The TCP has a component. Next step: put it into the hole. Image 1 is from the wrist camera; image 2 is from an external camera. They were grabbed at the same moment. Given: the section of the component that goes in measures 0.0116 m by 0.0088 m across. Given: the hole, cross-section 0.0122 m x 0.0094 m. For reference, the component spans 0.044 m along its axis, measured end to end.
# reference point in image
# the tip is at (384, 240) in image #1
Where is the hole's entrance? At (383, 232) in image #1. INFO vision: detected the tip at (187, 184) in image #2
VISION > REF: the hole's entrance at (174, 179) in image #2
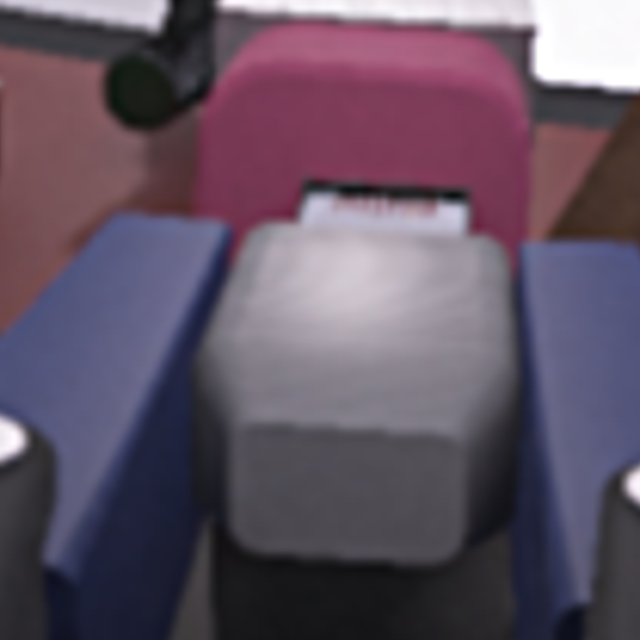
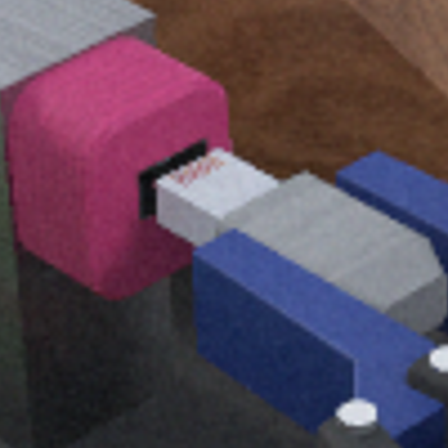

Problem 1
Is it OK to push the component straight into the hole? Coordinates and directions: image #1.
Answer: Yes. It's lined up and straight, so slide it straight in.
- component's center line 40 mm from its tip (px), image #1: (351, 465)
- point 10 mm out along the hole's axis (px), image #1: (377, 274)
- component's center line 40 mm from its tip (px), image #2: (395, 303)
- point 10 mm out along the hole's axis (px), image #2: (223, 207)
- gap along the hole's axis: 2.5 mm
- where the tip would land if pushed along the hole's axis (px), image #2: (175, 177)
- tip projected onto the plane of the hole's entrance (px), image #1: (386, 231)
